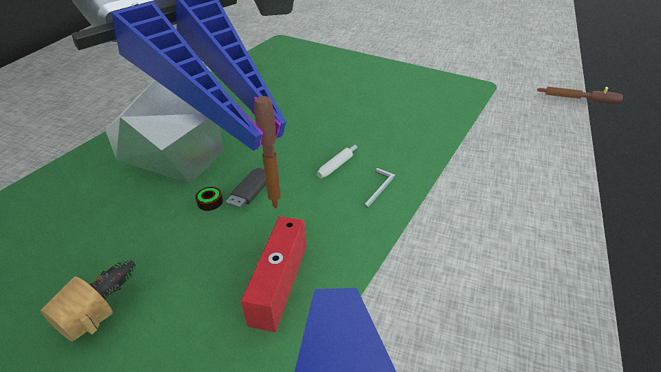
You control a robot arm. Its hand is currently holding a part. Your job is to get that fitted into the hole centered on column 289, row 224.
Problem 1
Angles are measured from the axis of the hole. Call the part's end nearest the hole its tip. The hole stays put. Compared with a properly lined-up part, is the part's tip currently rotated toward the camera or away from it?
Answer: The tip is rotated 3° toward the camera.
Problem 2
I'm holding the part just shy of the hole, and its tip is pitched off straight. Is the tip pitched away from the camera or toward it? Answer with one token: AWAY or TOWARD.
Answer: TOWARD
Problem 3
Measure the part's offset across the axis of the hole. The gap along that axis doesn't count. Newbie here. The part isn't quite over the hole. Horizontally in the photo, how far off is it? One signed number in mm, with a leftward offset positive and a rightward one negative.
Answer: +7.7 mm
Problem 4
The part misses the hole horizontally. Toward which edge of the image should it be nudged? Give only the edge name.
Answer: right
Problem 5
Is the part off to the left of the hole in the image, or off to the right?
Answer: It's off to the left.
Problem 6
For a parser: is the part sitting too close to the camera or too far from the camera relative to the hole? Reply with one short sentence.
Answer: It is too far from the camera.
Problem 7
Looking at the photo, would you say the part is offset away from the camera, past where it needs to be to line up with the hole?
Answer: Yes
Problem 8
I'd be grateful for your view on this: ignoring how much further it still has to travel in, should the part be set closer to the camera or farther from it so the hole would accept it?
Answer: closer
